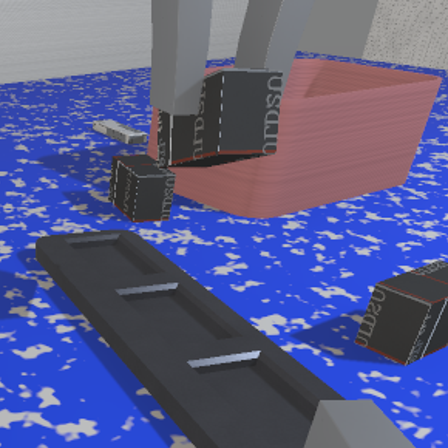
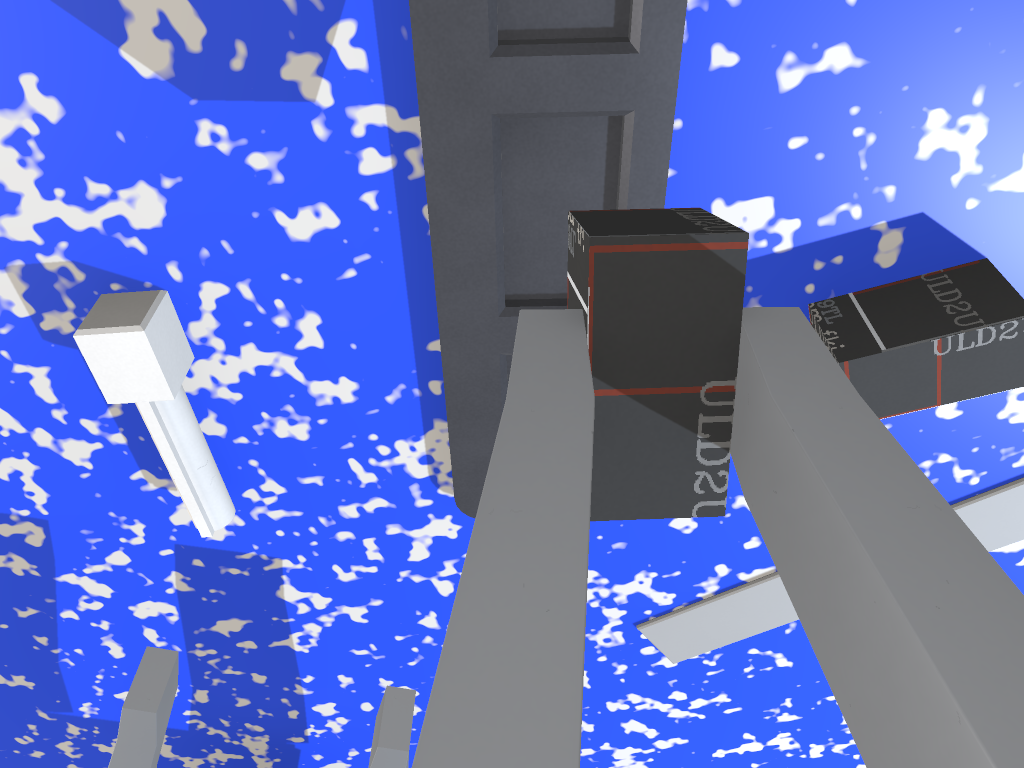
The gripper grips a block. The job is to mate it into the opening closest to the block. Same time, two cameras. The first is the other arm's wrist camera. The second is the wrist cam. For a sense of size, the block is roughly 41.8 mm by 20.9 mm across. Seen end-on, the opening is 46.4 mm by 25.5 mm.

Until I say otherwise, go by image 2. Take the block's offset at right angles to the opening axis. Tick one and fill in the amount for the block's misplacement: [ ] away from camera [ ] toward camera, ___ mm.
Toward camera, 5.2 mm
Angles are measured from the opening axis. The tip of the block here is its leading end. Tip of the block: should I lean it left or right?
Right.
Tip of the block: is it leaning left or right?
Left.
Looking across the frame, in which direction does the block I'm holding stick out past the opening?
To the right.
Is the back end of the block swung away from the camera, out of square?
No
